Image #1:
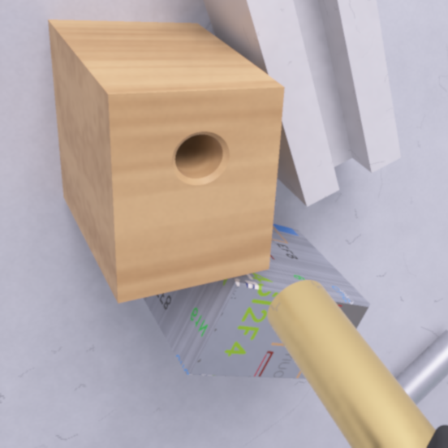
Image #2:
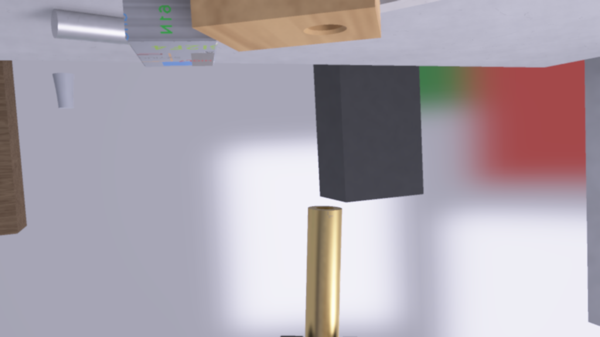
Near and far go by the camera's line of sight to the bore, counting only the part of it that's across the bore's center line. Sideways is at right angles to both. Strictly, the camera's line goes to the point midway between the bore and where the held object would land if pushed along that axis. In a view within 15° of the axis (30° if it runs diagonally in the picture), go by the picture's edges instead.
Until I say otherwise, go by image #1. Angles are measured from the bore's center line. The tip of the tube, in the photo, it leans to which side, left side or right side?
right
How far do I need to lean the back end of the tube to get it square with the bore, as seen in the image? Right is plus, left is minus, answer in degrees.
3°
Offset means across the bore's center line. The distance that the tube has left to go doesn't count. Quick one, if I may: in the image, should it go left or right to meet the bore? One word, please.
right
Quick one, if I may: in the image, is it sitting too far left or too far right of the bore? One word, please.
left
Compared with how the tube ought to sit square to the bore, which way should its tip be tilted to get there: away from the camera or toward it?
Away from the camera
